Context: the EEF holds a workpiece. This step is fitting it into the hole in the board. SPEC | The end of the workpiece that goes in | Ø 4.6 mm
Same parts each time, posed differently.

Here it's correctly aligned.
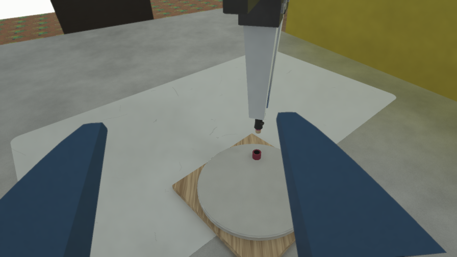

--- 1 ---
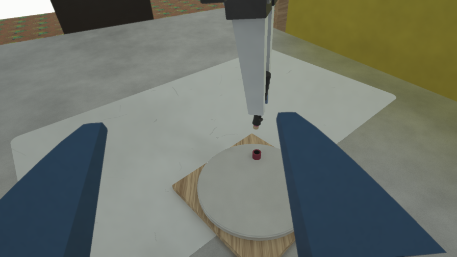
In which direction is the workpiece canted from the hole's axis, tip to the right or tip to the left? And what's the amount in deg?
Left, 4.7 degrees
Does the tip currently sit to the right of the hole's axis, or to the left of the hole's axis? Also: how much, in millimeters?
Left, 2 mm
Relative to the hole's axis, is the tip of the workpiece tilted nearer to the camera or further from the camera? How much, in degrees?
Further, 1.6 degrees
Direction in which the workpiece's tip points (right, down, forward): [-0.05, 0.76, 0.65]
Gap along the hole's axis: 27 mm

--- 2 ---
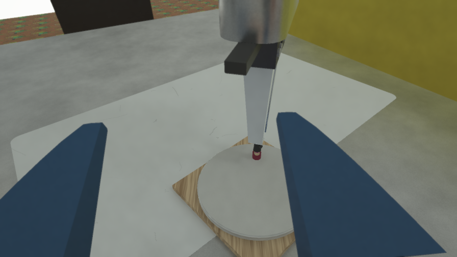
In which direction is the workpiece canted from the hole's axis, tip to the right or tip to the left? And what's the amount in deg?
Right, 0.1 degrees
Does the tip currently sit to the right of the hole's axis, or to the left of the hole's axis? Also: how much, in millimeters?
0 mm
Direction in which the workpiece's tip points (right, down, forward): [0.03, 0.79, 0.61]
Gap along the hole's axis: 0 mm

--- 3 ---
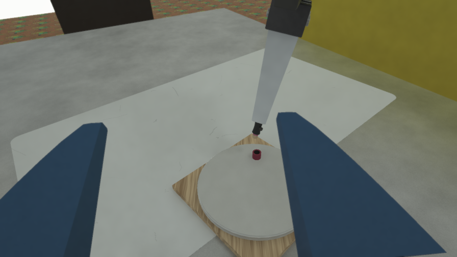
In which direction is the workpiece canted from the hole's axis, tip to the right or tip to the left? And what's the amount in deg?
Left, 10.8 degrees
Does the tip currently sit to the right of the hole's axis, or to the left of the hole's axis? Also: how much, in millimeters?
Left, 3 mm
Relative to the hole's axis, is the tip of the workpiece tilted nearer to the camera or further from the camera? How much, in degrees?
Nearer, 6.3 degrees
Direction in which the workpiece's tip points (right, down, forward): [-0.17, 0.82, 0.54]
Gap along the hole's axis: 14 mm

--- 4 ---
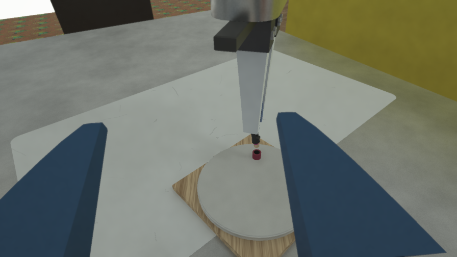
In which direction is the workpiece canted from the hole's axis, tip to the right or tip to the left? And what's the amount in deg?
Right, 10.1 degrees
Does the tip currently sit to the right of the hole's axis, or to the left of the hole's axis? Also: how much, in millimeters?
0 mm
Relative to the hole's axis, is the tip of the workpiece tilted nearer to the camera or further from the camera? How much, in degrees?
Nearer, 5.0 degrees
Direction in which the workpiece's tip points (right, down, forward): [0.19, 0.83, 0.52]
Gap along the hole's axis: 9 mm

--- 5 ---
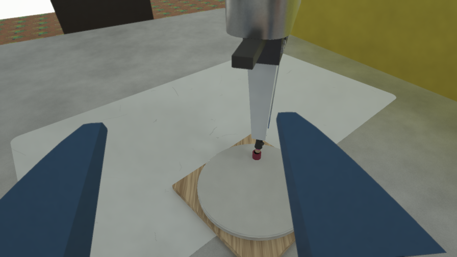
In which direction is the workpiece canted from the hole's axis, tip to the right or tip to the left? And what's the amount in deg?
Left, 4.2 degrees
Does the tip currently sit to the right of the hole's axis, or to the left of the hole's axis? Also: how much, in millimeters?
Right, 1 mm
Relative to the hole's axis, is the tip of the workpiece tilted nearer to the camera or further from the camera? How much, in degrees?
Nearer, 3.8 degrees
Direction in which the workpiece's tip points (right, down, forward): [-0.06, 0.82, 0.57]
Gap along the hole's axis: 0 mm

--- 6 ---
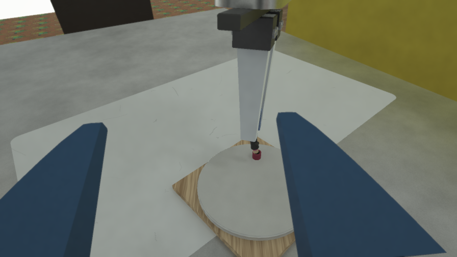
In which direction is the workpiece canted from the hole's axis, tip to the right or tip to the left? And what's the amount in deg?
Right, 10.9 degrees
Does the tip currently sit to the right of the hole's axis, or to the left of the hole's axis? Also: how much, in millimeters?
Left, 1 mm
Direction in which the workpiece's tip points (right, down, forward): [0.21, 0.80, 0.56]
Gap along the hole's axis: 8 mm

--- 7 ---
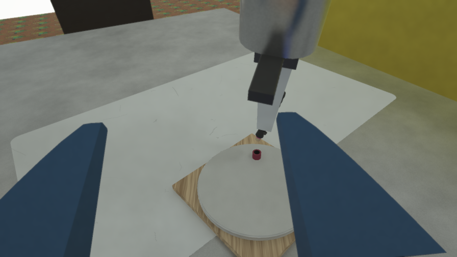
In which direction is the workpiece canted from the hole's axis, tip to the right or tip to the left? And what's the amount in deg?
Left, 16.3 degrees
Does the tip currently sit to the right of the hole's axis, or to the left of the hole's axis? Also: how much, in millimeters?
0 mm
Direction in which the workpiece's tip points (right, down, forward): [-0.25, 0.73, 0.64]
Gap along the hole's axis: 15 mm
